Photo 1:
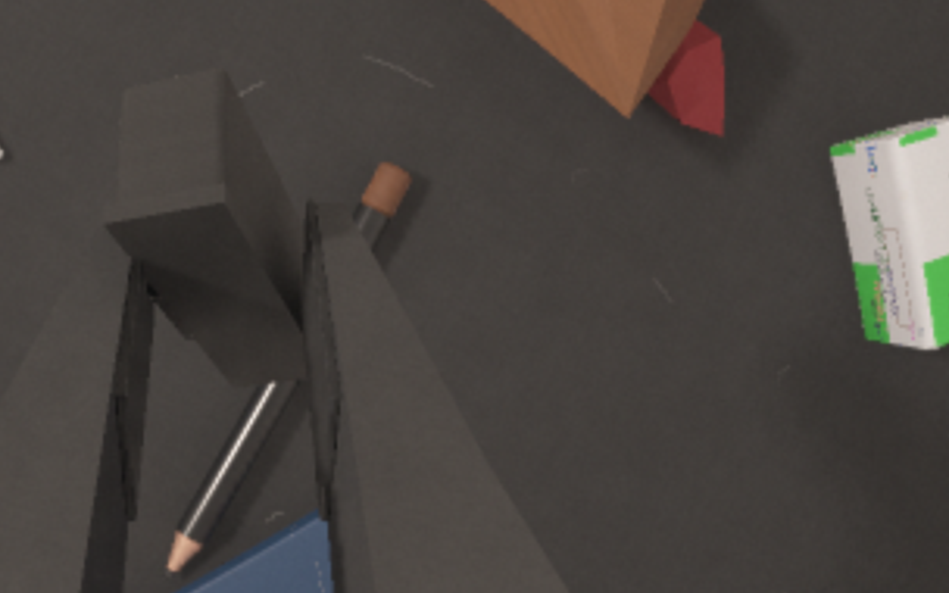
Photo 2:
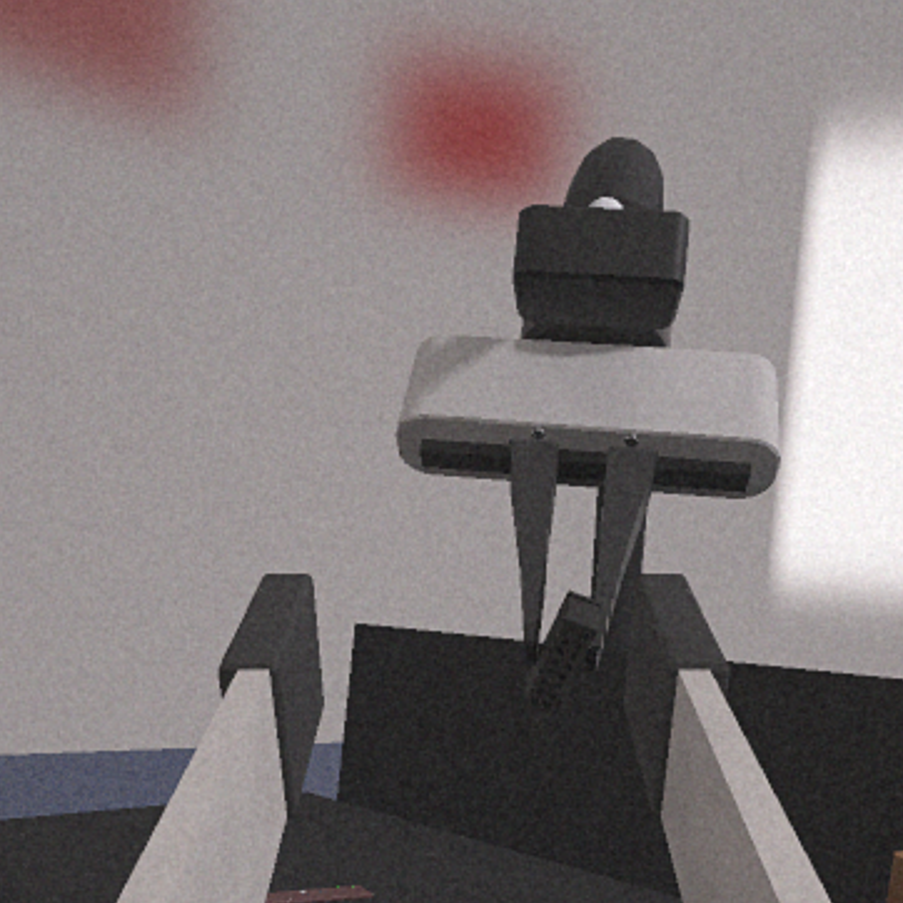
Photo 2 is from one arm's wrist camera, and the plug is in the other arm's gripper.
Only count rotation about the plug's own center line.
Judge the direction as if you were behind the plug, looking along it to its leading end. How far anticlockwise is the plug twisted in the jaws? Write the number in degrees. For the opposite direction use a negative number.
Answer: 18.1
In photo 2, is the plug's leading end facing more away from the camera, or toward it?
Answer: Toward
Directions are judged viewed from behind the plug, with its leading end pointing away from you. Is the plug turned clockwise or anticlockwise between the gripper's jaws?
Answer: Anticlockwise
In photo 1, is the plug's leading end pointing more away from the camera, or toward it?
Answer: Away
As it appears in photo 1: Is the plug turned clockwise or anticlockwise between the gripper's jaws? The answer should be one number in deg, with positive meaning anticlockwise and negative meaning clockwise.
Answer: 18.1
